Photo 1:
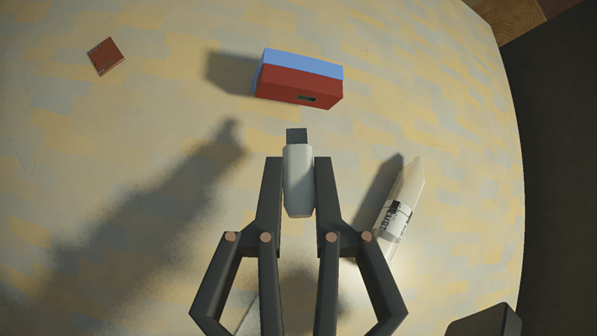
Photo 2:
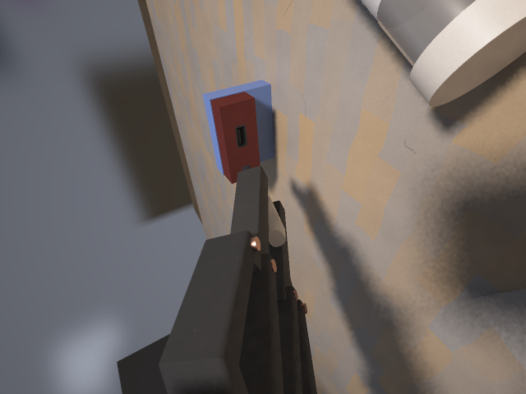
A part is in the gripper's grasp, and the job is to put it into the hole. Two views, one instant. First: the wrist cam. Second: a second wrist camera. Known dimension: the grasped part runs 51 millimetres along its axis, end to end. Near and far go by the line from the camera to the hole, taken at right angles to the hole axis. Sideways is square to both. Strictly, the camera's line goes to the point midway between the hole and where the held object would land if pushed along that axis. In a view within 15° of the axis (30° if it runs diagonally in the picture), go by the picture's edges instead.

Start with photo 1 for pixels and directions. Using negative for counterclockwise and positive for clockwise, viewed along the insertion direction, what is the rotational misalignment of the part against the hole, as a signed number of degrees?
-19.8°

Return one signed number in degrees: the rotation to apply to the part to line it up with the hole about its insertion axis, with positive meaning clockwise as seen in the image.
19.8

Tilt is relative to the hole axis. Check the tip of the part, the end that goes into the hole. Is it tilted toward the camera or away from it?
Away from it

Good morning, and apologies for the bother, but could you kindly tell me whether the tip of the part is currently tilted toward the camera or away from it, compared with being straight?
Away

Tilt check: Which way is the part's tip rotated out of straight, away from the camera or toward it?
The tip is rotated 13.8° away from the camera.

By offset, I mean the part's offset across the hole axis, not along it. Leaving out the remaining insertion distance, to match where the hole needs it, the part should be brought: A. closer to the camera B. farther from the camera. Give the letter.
B

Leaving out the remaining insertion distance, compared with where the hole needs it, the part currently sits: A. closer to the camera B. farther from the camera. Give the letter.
A

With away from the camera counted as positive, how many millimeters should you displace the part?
11.5 mm

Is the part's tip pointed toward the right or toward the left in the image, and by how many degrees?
Toward the left, 4.2°

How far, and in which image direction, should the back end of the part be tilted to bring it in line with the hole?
4.2° to the left

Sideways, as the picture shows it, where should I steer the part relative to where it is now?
Further right
